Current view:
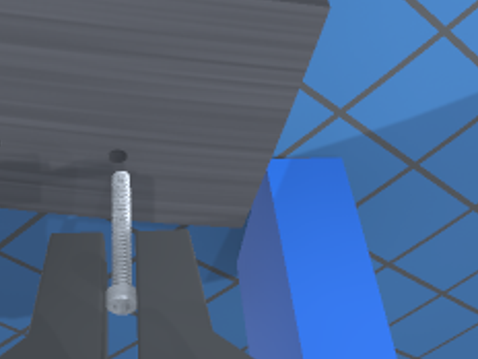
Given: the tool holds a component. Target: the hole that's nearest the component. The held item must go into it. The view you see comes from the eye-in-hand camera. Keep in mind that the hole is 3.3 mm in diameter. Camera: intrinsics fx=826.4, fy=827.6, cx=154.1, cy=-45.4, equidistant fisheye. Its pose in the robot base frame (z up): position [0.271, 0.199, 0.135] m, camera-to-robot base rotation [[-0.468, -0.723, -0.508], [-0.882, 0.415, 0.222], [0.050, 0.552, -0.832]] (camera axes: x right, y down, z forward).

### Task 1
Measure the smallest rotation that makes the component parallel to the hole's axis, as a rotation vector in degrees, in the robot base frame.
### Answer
[-1, -4, 0]

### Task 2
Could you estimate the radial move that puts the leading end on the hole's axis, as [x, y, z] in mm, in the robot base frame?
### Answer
[2.6, -0.8, 0.0]

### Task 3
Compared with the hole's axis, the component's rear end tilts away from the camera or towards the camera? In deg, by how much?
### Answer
4 deg towards

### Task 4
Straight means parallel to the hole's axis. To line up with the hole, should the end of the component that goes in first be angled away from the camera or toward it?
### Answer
toward

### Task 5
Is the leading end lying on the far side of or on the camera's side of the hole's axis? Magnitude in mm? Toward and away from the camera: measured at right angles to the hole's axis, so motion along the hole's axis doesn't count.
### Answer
2.7 mm to the far side

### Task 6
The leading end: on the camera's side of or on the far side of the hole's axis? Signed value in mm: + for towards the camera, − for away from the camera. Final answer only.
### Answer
-2.7

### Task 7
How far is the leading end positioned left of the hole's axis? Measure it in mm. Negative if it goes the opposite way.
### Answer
-0.6

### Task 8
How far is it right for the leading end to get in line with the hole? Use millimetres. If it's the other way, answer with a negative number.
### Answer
-0.6

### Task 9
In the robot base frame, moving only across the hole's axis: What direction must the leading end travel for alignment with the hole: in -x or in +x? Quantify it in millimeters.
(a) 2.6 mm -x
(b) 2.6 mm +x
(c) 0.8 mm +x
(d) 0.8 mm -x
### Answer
b

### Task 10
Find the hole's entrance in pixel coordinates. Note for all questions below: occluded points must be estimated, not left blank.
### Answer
(117, 156)

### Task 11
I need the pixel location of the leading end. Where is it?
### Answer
(121, 176)

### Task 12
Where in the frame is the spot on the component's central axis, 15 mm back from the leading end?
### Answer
(121, 244)

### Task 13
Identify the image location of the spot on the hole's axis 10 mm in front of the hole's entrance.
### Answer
(118, 202)

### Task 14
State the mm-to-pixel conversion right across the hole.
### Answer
6.0

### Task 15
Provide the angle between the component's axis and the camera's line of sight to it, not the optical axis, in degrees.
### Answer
45

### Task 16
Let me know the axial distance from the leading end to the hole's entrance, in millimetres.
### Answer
2.1

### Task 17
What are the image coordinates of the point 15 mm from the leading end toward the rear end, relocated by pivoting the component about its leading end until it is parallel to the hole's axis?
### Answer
(123, 249)

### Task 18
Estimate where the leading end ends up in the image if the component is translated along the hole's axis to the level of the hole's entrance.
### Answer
(120, 167)
